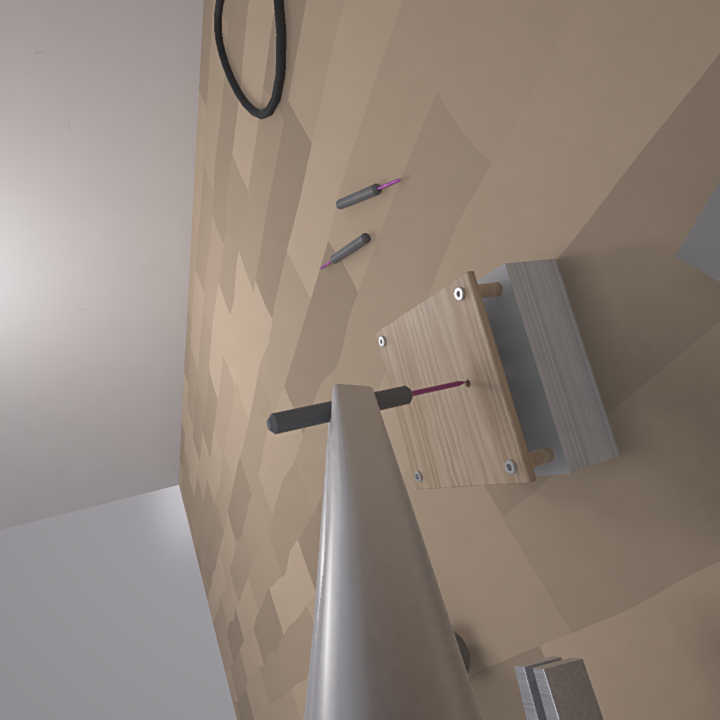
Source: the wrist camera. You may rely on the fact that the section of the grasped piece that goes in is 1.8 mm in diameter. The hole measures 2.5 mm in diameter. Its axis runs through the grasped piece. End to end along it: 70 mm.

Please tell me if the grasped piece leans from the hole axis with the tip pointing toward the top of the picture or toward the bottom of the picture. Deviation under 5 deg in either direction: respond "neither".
neither
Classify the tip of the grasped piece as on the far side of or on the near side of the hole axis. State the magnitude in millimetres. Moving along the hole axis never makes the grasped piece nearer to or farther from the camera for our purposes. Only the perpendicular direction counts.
0.7 mm to the far side
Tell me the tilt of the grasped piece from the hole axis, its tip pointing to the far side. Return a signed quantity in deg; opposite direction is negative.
0
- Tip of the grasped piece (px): [465, 381]
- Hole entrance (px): [467, 383]
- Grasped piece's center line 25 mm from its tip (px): [403, 395]
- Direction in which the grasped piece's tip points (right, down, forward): [0.88, -0.15, 0.46]
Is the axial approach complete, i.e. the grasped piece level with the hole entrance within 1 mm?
Yes
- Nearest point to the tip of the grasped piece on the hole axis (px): [467, 383]
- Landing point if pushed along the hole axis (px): [465, 381]
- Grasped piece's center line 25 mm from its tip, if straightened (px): [403, 395]
